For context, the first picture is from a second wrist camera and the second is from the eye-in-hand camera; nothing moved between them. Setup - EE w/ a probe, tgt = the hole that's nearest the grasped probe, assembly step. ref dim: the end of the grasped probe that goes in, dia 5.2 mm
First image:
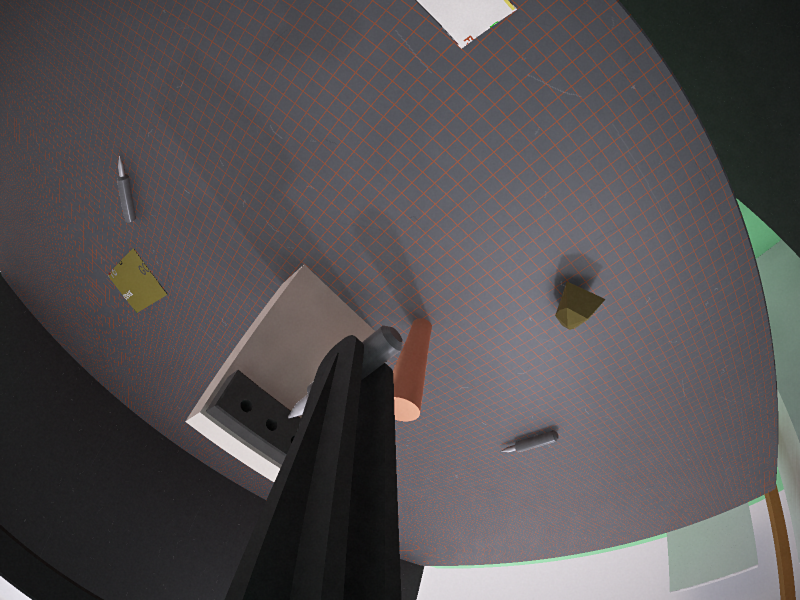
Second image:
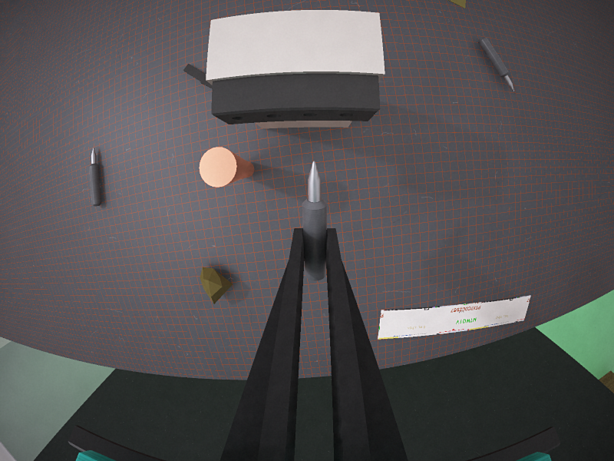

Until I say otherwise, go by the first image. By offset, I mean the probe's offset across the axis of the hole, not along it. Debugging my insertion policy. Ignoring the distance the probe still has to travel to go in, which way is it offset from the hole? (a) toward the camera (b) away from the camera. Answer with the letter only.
a
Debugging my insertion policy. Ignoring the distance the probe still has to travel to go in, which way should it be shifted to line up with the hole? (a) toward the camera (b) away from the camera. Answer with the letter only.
b
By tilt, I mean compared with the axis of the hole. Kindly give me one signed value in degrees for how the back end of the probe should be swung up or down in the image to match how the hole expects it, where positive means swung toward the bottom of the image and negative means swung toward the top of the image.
+12.6°
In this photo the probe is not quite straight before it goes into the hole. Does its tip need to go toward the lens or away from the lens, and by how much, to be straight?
Away from the lens, 16.1°
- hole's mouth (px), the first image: (271, 424)
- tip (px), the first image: (288, 417)
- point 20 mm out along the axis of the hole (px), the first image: (294, 416)
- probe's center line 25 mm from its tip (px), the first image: (329, 385)
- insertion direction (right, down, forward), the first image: [-0.71, 0.42, 0.56]
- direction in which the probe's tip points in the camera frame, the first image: [-0.75, 0.61, 0.26]
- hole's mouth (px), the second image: (309, 114)
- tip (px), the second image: (314, 161)
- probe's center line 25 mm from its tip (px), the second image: (314, 218)
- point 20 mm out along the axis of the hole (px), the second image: (310, 165)
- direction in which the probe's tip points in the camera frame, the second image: [-0.02, -0.85, -0.52]
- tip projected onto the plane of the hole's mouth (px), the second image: (313, 114)
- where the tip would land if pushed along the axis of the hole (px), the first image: (268, 424)
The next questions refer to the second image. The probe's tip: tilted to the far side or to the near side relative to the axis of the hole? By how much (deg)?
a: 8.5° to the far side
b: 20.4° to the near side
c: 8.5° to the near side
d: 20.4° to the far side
b
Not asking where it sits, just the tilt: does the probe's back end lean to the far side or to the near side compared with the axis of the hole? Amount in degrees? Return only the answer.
far side, 20.4°
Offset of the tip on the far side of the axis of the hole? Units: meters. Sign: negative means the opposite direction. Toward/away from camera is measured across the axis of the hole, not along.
-0.0011
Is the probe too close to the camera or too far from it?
Too close
